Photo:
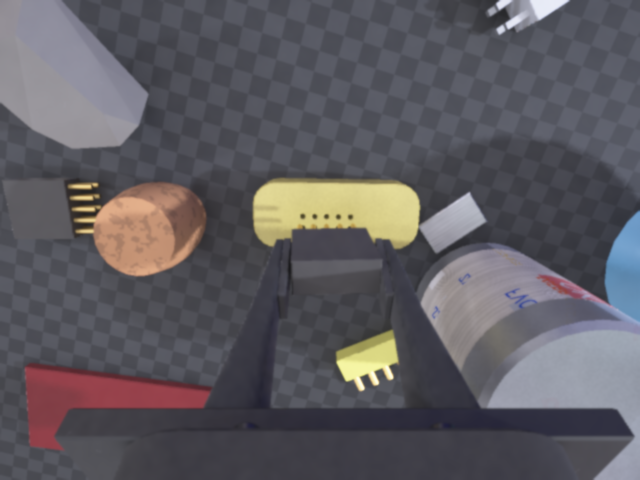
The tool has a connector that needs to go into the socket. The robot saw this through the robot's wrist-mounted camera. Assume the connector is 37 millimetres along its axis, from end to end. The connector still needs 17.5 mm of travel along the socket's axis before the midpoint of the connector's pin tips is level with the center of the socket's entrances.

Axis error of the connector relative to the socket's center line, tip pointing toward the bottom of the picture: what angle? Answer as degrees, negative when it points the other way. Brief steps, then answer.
Tip at (326, 232)
30 mm back along its center line: (334, 266)
If it were straight, that would be at (326, 255)
The difference has a component of 11.3 px toward the bottom of the picture
At about 3.08 px/mm, that's 11.3 / 3.08 = 3.7 mm
Its rear end leans asin(3.7 / 30) = 7° that way, so its tip points toward the top of the picture
=> -7
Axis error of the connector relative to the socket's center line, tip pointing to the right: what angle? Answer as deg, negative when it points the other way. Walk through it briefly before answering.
Tip at (326, 232)
30 mm back along its center line: (334, 266)
If it were straight, that would be at (326, 255)
The difference has a component of 7.6 px to the right
At about 3.23 px/mm, that's 7.6 / 3.23 = 2.4 mm
Its rear end leans asin(2.4 / 30) = 5° that way, so its tip points to the left
=> -5
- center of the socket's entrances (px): (326, 222)
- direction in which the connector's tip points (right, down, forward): [-0.07, -0.37, 0.93]
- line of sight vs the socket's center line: 12 degrees
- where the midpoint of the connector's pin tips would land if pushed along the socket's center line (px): (326, 222)
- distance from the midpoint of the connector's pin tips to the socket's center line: 0.0 mm
